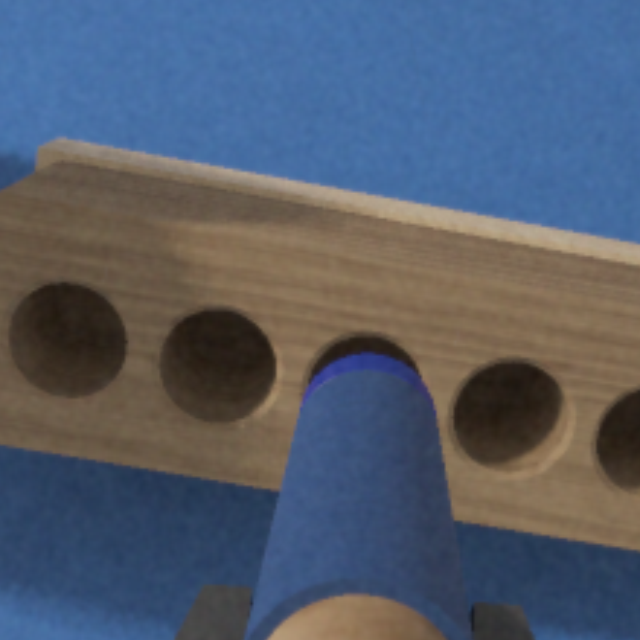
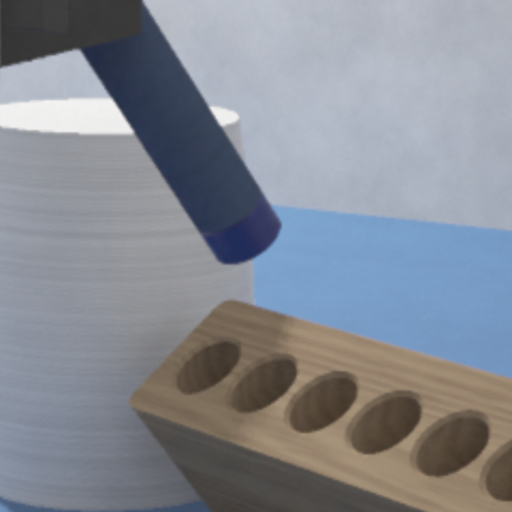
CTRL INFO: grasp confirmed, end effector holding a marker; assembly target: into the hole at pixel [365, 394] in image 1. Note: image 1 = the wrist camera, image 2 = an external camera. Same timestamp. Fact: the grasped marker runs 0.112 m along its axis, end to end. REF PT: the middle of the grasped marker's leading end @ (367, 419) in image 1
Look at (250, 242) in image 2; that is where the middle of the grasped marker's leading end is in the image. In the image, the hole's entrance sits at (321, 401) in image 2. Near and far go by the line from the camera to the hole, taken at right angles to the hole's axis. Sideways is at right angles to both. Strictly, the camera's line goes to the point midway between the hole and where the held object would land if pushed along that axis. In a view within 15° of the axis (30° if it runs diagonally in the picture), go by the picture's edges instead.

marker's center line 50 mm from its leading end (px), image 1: (363, 544)
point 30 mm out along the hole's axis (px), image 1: (367, 448)
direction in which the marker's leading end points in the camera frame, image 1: [0.00, -0.28, 0.96]
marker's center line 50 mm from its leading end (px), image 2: (146, 80)
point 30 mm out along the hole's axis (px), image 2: (263, 318)
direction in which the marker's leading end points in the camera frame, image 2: [0.42, 0.71, 0.56]
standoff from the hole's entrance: 47 mm
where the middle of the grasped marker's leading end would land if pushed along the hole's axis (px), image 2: (339, 375)
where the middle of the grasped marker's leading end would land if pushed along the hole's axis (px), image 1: (364, 339)
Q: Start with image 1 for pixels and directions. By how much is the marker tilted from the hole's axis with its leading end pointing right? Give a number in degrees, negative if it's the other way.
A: 1
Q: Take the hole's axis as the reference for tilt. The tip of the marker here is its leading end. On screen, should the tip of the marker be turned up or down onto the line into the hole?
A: up
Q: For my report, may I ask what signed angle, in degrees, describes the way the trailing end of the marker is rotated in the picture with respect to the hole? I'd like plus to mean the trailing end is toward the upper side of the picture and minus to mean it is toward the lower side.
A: +2°
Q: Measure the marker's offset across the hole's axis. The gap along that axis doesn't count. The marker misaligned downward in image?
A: No
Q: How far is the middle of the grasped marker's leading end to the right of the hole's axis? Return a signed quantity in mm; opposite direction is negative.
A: 0
